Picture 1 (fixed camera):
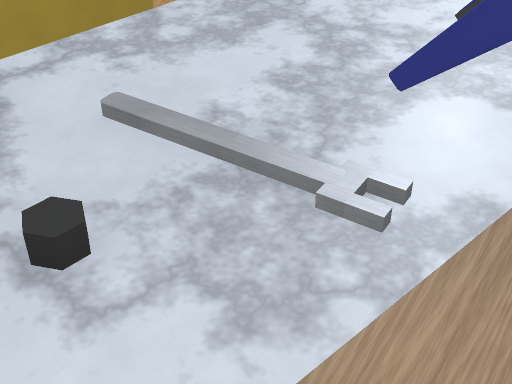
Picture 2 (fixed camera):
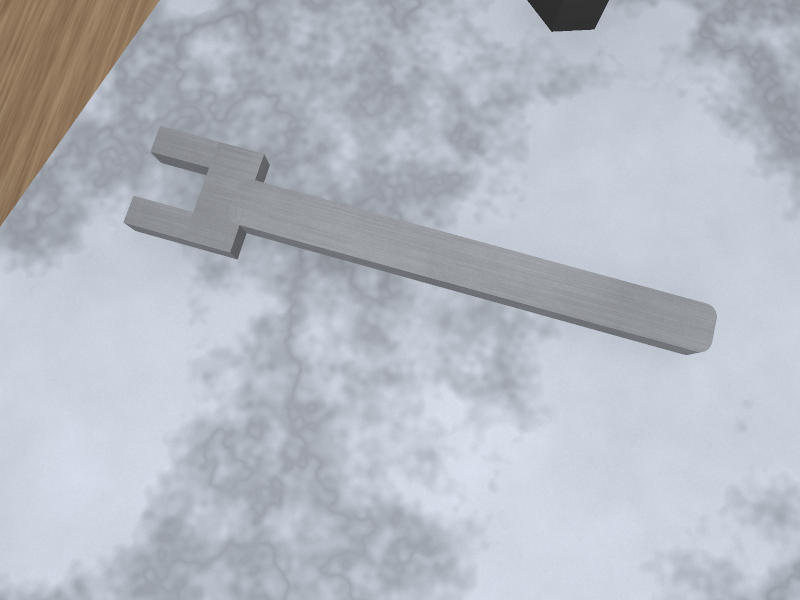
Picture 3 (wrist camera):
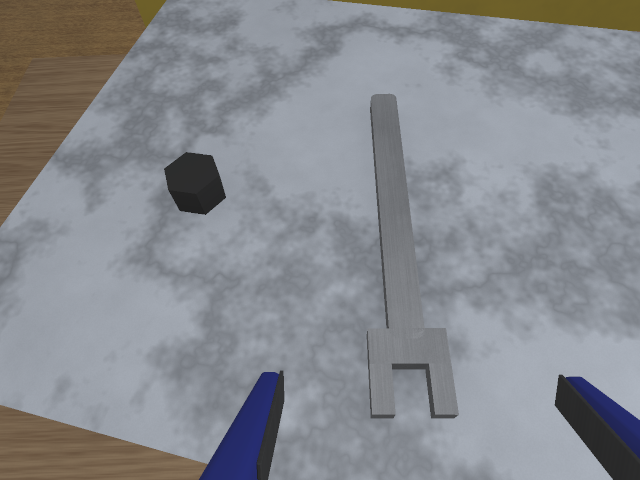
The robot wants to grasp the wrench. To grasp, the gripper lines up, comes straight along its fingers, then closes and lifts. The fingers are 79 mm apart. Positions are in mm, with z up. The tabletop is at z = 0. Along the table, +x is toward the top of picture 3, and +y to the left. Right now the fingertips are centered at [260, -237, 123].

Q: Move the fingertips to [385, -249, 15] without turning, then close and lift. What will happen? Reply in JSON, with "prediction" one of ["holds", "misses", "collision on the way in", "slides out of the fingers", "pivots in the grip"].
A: {"prediction": "holds"}

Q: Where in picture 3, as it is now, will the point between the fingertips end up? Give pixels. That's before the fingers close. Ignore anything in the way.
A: [388, 228]

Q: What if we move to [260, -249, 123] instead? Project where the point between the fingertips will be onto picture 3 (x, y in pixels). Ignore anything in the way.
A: [459, 387]

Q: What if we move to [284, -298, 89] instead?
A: [557, 343]

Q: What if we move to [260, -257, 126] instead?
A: [490, 384]

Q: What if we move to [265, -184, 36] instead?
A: [275, 419]

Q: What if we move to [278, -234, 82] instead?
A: [390, 365]

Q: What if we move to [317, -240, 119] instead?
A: [407, 230]

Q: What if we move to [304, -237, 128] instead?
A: [405, 248]
